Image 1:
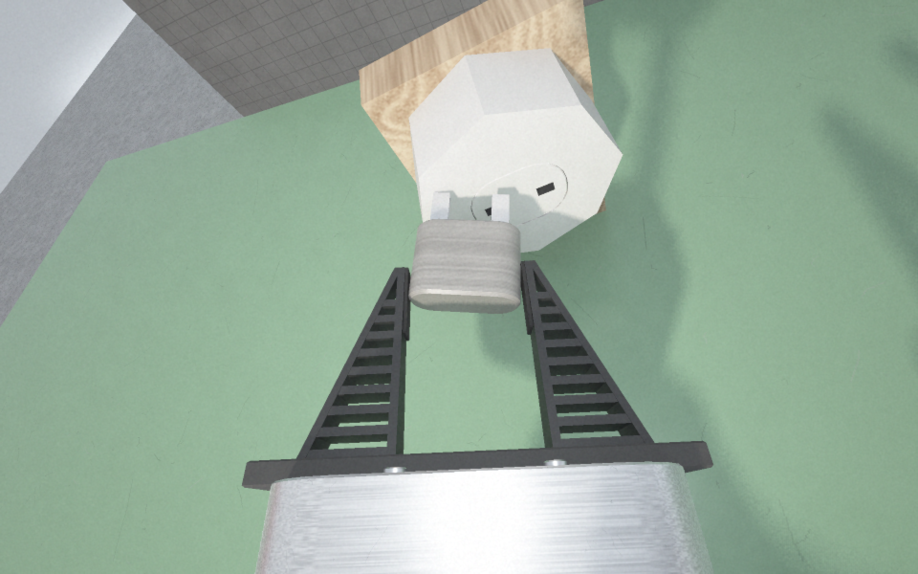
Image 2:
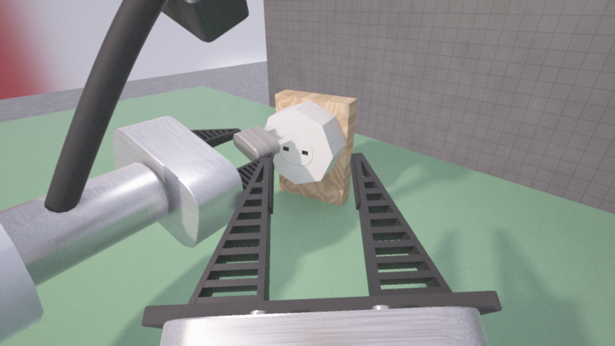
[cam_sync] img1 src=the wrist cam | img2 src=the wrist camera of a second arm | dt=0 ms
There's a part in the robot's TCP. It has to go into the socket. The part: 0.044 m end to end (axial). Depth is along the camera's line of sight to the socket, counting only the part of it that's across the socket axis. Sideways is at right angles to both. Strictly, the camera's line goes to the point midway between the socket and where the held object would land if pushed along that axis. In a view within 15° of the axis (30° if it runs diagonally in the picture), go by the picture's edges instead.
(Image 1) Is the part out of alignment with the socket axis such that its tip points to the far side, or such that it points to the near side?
near side

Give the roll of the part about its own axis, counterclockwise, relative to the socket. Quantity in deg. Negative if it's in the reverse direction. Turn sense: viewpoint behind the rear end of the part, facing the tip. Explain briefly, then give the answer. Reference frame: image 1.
Across its tip, its midline runs from (434, 194) to (509, 197)
Matched to the socket, that would run from (437, 202) to (507, 188)
So it's rolled about 20° clockwise
Answer: -20

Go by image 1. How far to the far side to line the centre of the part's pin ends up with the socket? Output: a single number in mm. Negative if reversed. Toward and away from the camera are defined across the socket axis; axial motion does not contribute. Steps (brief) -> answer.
Image 1: tip at (471, 195), socket at (519, 199)
Image 2: tip at (279, 134), socket at (295, 150)
Let g be the gap along the axis, d the offset away from image 1's camera, and s the offset to the right in image 1
s ≈ -17.4 mm
In image 1 it looks -7.7 mm out along the axis: 0.76 g + 0.65 d + 0.05 s = -7.7
In image 2 it looks -22.8 mm across the axis (down is positive): 0.65 d + 0.76 s = -22.8
Solving: g = 3.6 mm, d = -14.7 mm
Answer: 14.7
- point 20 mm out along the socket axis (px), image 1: (532, 237)
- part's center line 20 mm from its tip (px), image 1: (468, 241)
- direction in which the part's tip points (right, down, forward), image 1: [0.07, -0.90, 0.42]
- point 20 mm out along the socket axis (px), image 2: (285, 158)
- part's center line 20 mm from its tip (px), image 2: (264, 140)
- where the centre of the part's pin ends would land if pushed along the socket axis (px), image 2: (281, 133)
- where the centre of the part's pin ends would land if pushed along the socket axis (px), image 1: (469, 189)

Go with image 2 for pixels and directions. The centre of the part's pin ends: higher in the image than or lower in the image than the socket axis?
higher

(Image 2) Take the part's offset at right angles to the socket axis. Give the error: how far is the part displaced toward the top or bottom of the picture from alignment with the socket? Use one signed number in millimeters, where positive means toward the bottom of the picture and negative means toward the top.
-22.7 mm
